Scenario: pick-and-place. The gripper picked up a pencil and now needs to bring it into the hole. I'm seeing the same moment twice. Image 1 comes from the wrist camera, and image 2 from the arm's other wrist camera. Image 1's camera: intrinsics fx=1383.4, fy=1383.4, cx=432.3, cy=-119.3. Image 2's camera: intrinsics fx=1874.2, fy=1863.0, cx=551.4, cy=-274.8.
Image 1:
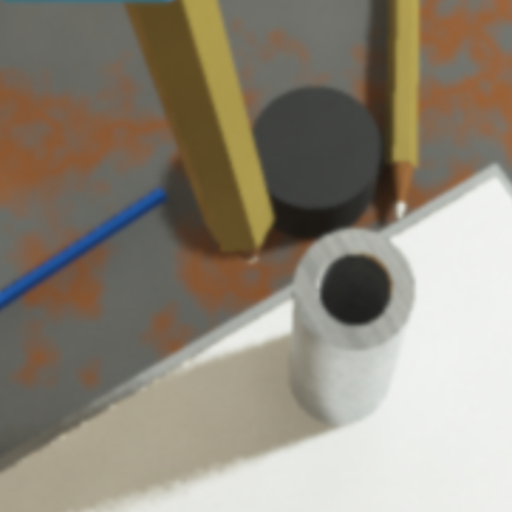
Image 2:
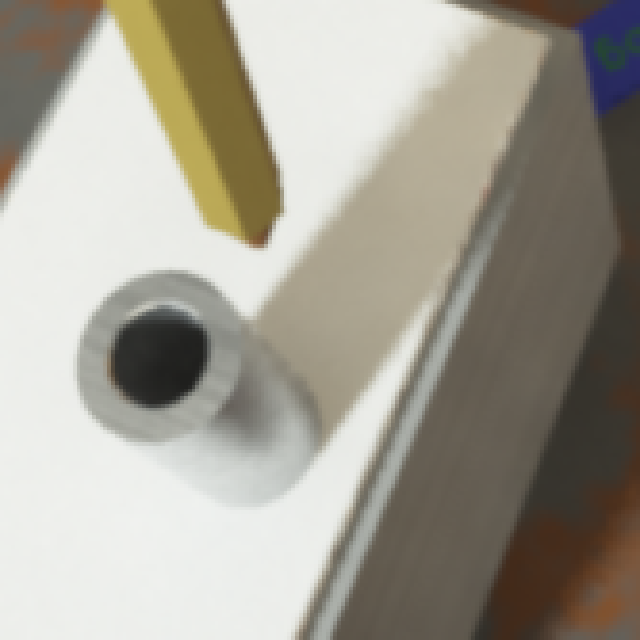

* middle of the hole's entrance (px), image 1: (355, 288)
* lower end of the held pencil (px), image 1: (251, 259)
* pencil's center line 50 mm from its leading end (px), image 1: (206, 117)
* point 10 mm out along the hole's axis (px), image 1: (359, 266)
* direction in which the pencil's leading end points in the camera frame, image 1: [0.00, 0.57, 0.82]
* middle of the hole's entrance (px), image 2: (158, 354)
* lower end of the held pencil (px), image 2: (262, 248)
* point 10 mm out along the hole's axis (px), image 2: (134, 334)
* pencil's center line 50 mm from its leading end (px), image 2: (190, 59)
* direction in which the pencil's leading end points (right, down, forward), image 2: [0.00, 0.57, 0.82]
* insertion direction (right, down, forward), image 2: [0.08, 0.51, 0.85]
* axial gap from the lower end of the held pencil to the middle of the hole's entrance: 10.4 mm
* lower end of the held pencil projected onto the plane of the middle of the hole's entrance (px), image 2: (282, 273)
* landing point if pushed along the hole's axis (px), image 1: (252, 282)
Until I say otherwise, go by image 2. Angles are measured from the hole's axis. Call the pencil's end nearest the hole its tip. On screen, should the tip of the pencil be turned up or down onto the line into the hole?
up
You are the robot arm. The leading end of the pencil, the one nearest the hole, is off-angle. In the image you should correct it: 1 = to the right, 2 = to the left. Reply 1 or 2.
1
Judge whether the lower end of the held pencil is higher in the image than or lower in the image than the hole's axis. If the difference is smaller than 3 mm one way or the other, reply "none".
higher
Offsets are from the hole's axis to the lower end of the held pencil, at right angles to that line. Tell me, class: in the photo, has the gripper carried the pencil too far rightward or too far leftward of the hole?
It has carried it too far rightward.
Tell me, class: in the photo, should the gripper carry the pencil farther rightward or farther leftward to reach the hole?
It should carry it farther leftward.
